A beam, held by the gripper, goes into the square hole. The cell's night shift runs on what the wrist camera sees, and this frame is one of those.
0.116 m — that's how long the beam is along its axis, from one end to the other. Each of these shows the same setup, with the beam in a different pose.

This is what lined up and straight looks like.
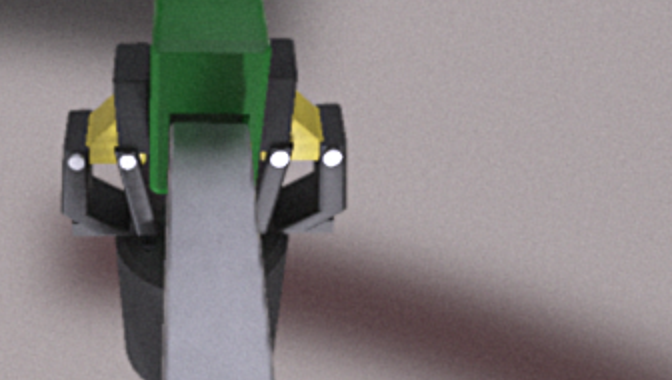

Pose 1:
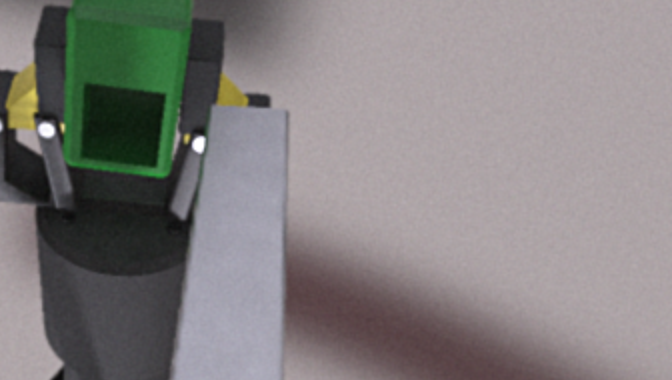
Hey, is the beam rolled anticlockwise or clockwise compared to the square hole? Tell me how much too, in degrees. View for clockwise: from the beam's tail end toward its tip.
anticlockwise, 6°

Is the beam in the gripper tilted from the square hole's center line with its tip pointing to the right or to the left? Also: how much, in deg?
right, 3°

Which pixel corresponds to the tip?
[245, 144]

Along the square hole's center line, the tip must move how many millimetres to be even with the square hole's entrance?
1.8 mm

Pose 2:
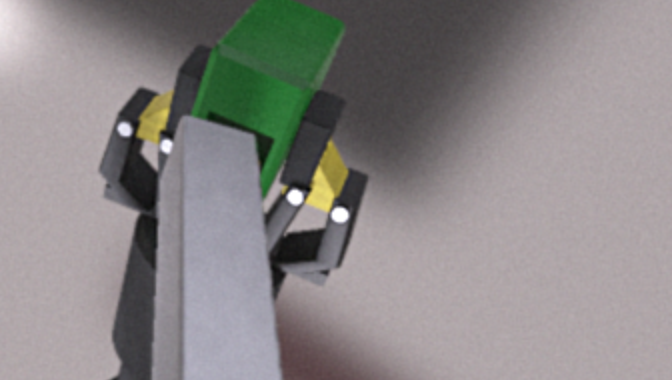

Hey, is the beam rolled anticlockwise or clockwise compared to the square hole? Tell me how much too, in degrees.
clockwise, 1°

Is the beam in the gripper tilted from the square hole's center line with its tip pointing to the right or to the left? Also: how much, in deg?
left, 17°

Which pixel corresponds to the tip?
[207, 160]

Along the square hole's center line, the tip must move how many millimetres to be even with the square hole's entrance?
27.0 mm

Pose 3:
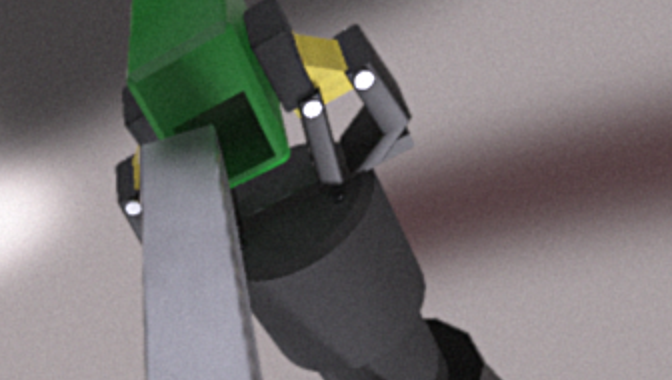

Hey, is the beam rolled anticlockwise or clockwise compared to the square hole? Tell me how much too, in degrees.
clockwise, 13°

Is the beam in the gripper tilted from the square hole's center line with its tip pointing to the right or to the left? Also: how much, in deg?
left, 2°

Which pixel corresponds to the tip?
[185, 170]

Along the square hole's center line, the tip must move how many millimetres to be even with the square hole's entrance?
6.7 mm

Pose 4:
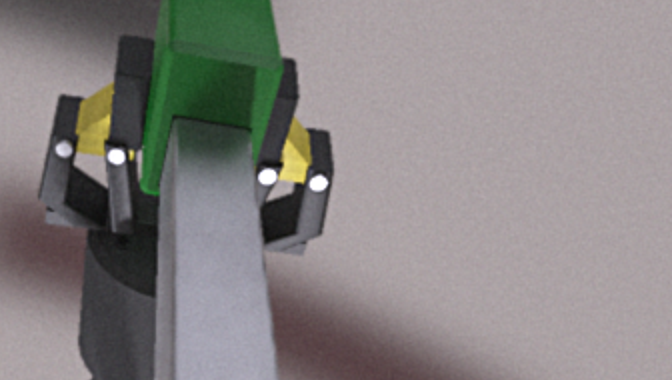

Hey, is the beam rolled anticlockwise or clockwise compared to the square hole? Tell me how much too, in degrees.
0°

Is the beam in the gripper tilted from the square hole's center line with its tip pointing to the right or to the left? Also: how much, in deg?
0°

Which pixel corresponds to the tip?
[204, 160]

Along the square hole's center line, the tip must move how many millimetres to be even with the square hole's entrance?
1.1 mm

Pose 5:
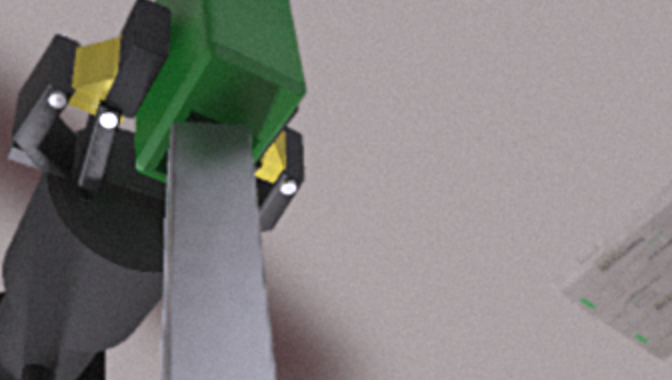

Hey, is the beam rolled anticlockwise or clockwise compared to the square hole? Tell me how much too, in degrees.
anticlockwise, 24°

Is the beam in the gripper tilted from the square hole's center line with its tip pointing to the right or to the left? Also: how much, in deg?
right, 1°

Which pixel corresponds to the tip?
[207, 160]

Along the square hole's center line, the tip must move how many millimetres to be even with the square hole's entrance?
4.1 mm

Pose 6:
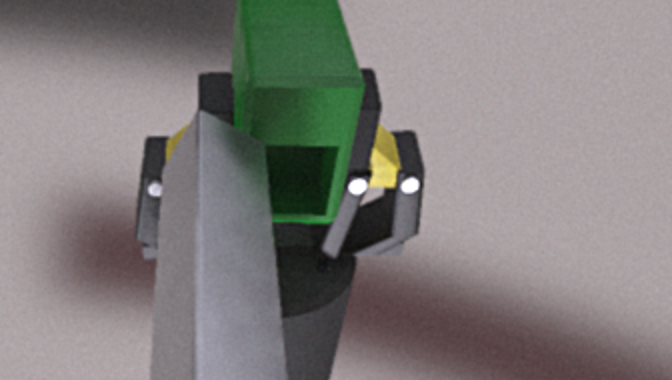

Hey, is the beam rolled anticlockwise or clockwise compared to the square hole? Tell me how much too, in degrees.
clockwise, 27°

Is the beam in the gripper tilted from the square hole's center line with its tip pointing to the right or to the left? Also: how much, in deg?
right, 1°

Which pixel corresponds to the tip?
[212, 159]

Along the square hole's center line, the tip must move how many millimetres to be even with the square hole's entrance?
2.9 mm

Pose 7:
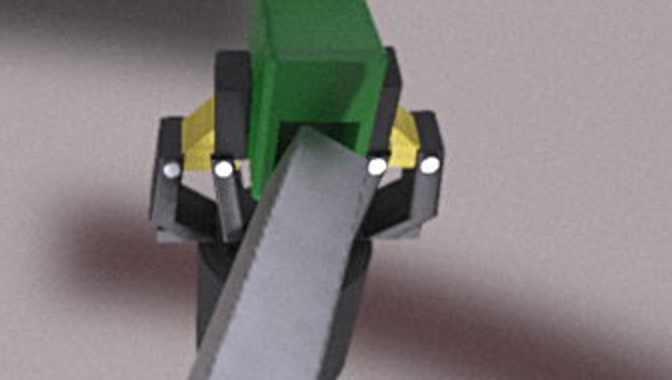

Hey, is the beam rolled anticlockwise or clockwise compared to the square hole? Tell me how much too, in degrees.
clockwise, 23°

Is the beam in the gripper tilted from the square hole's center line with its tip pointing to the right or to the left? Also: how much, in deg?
right, 14°

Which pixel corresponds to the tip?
[316, 175]

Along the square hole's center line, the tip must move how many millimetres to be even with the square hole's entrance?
7.9 mm
